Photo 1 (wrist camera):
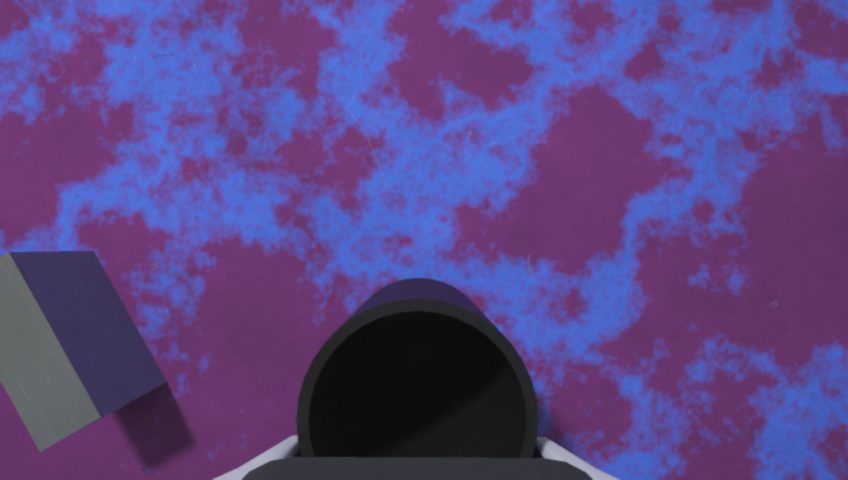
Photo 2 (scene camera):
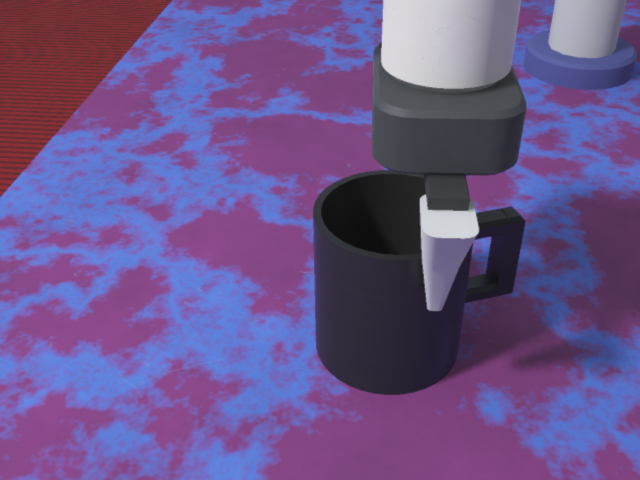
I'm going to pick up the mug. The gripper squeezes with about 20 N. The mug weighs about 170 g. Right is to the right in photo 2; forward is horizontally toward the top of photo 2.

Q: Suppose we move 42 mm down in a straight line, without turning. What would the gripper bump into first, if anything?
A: The mug
